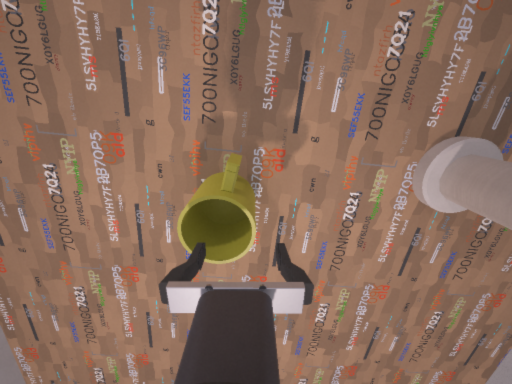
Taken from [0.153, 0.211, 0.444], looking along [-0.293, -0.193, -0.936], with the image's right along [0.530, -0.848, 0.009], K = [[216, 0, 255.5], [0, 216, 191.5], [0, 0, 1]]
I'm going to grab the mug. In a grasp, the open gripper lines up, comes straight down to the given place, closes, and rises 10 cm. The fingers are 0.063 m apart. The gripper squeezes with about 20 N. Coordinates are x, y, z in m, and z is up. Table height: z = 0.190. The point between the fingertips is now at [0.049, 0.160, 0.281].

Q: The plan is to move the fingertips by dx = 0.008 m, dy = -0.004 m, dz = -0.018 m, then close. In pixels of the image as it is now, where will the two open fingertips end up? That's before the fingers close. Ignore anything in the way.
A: [217, 232] and [282, 233]

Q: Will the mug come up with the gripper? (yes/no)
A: yes
